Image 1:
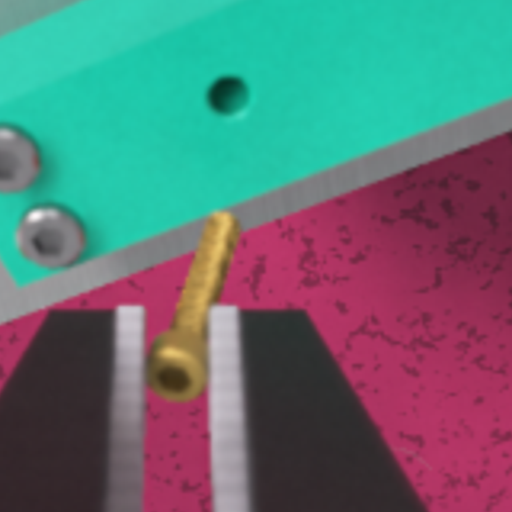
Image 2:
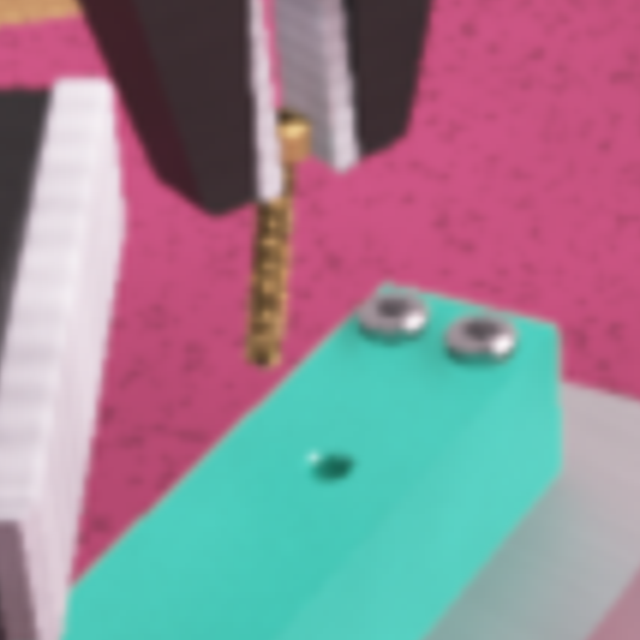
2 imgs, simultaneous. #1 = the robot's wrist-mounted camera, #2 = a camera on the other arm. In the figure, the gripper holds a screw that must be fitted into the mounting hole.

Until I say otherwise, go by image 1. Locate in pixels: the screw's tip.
(223, 226)

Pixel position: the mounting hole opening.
(229, 97)

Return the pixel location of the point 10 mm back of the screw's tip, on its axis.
(200, 297)

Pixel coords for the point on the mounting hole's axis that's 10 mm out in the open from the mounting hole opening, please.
(234, 160)

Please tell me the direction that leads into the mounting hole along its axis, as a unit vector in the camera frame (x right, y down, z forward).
[0.00, -0.65, 0.76]

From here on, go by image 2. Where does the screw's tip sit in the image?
(262, 359)

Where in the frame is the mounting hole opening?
(328, 466)

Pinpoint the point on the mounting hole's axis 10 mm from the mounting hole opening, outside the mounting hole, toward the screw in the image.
(317, 355)

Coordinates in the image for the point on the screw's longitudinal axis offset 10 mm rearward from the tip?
(271, 240)

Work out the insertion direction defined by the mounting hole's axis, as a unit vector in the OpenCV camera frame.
[0.06, 0.85, 0.53]

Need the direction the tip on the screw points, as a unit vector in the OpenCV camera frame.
[-0.10, 0.91, 0.41]

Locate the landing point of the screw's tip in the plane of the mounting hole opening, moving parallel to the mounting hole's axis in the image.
(268, 413)

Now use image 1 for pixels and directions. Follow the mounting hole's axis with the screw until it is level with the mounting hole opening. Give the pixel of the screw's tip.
(222, 194)

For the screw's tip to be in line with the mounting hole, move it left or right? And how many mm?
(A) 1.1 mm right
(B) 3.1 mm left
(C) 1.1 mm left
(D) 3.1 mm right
A

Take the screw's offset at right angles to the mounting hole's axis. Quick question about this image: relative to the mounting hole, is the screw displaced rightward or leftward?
It's displaced leftward.

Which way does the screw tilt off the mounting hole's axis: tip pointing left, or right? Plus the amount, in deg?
12 deg right

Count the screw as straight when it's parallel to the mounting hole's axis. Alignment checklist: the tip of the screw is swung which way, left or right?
right

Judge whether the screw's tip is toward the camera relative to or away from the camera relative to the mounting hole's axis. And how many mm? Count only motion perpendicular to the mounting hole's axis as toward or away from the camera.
8.8 mm away

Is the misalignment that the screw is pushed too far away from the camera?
Yes

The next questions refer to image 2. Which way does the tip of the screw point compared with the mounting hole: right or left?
Left

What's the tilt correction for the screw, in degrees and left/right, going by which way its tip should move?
10° right
